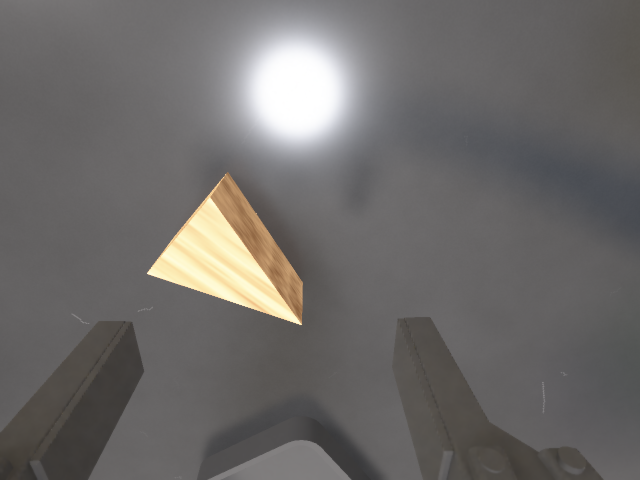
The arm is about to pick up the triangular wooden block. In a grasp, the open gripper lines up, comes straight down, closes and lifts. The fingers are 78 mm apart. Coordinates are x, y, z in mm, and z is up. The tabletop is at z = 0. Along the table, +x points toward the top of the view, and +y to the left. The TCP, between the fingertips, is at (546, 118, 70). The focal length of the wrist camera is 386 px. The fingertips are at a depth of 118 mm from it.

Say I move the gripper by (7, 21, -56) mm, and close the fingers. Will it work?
Yes.
